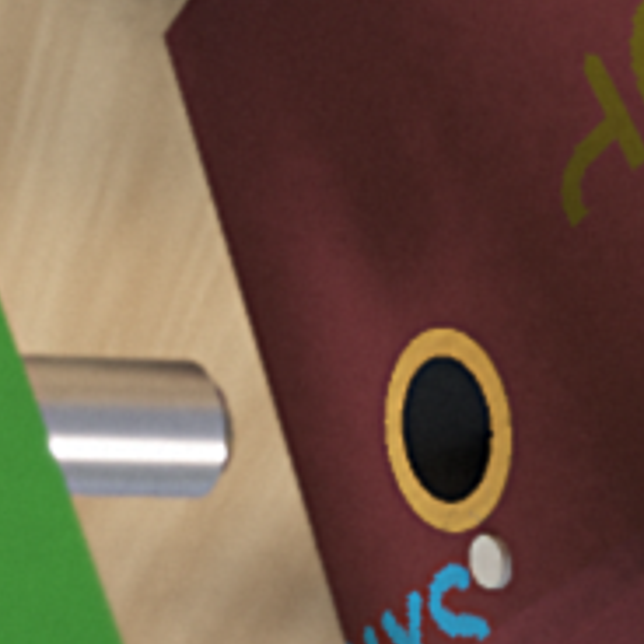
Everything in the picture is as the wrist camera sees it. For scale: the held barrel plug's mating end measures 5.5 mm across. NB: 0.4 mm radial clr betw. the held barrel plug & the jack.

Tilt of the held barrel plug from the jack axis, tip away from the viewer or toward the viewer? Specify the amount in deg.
toward, 1.3°
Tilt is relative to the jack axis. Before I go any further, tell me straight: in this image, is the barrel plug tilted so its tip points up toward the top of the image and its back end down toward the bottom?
Yes
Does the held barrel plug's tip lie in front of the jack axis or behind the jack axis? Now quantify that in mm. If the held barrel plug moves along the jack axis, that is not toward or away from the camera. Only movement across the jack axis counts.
in front, 2.6 mm
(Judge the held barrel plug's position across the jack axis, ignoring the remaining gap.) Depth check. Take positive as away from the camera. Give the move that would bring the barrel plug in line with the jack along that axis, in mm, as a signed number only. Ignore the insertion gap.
+2.6
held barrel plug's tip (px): [210, 428]
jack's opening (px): [446, 428]
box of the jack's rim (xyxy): [402, 355, 493, 503]
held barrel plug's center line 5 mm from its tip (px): [93, 425]
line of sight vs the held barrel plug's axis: 62.7°
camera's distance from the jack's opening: 9.0 cm
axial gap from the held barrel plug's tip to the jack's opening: 12.3 mm
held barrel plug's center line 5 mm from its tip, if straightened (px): [94, 418]
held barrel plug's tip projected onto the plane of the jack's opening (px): [486, 452]
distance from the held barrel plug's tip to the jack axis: 2.7 mm
